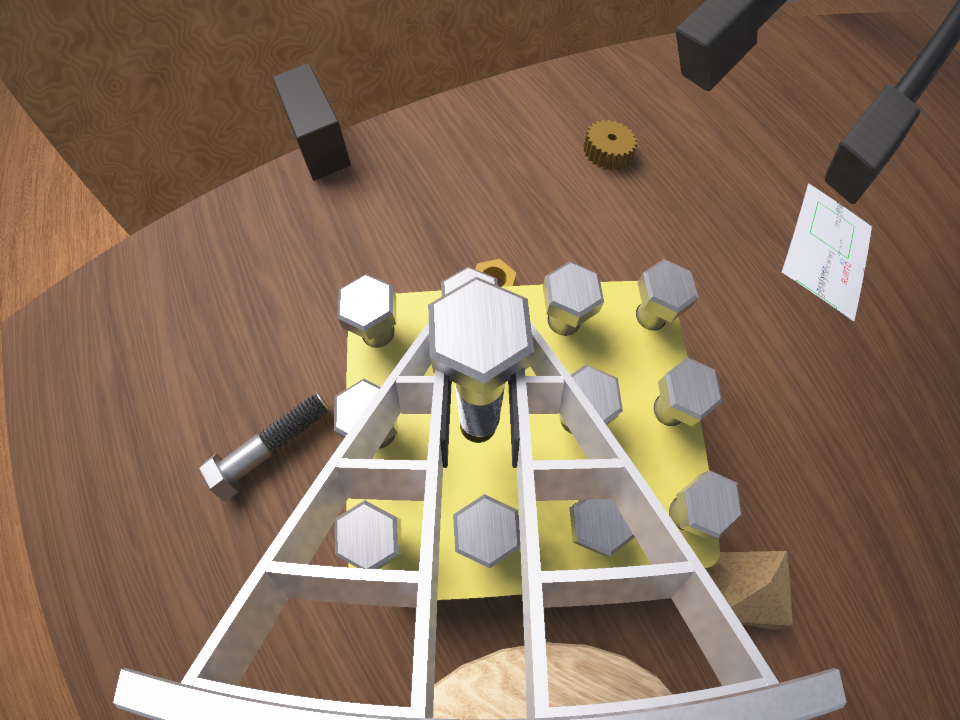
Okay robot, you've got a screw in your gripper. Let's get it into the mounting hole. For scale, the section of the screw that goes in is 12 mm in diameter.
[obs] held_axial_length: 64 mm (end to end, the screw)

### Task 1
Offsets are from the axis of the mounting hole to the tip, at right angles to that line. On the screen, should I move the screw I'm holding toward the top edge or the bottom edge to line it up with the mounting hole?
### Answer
top

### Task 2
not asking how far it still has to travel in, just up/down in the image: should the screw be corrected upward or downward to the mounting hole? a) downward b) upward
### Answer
b
